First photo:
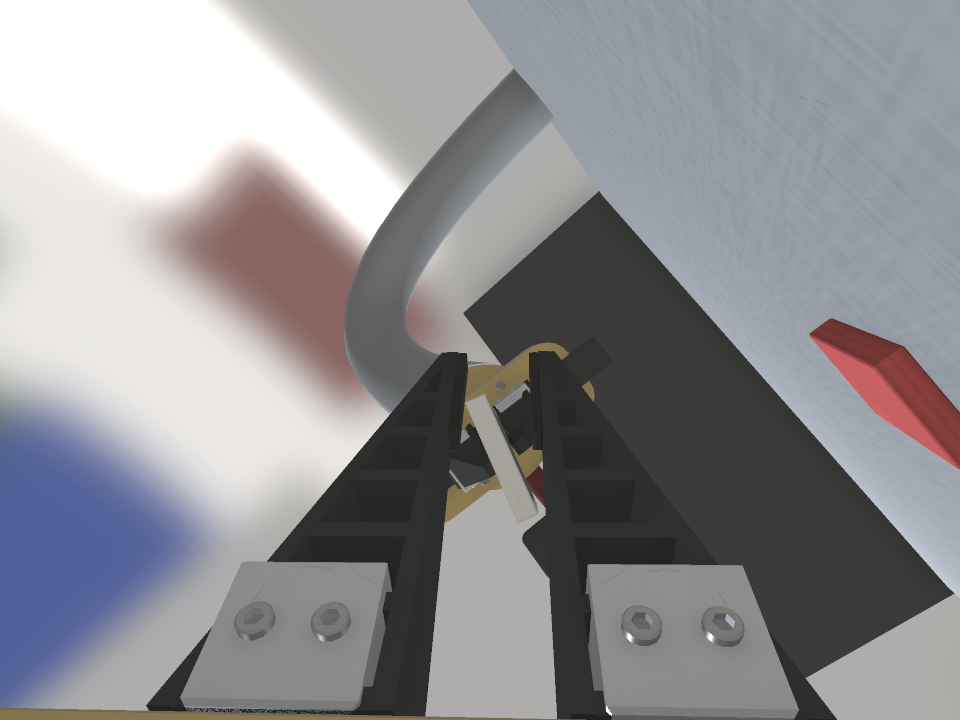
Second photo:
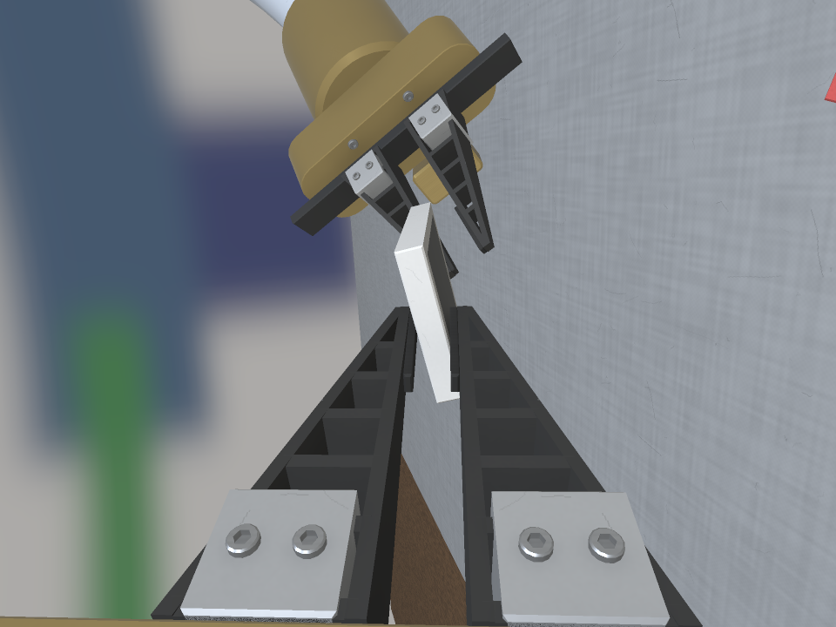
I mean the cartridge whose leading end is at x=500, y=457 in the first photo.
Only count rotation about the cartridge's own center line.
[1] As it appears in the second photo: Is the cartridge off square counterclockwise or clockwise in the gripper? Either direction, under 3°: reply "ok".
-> counterclockwise

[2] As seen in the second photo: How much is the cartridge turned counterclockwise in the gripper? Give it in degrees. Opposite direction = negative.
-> 13

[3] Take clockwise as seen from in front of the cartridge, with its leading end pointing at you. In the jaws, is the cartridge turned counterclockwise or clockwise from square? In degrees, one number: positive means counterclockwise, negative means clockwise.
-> -13
